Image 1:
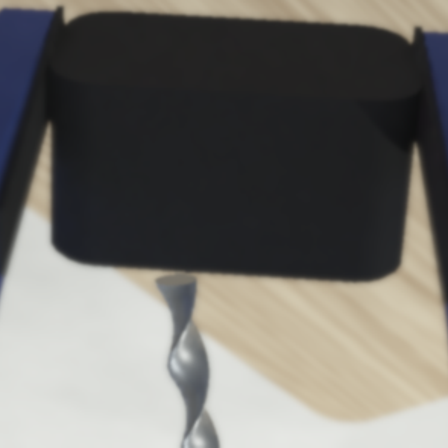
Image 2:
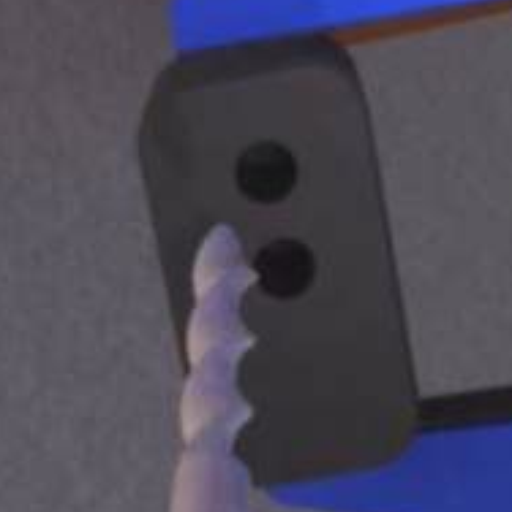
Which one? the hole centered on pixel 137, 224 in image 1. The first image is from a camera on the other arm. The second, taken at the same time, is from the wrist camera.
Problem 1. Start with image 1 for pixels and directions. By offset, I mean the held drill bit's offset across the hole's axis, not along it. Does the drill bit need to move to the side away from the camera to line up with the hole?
No
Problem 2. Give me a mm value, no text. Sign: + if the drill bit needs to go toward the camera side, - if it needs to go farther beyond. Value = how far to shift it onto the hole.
3.0
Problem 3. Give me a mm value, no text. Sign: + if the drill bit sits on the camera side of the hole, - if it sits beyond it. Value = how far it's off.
-3.0
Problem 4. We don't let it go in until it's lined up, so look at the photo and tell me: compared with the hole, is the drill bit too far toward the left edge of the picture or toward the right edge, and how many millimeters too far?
Toward the right edge, 3.5 mm
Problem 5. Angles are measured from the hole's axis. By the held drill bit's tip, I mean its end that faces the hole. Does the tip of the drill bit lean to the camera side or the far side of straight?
It leans to the camera side, by 2°.
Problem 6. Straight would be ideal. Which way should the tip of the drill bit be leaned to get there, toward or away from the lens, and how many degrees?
Away from the lens, 2°
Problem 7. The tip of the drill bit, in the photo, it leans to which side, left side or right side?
left
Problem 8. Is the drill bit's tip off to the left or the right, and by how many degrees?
The left, 9°
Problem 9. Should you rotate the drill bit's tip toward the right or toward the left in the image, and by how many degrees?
Toward the right, 9°
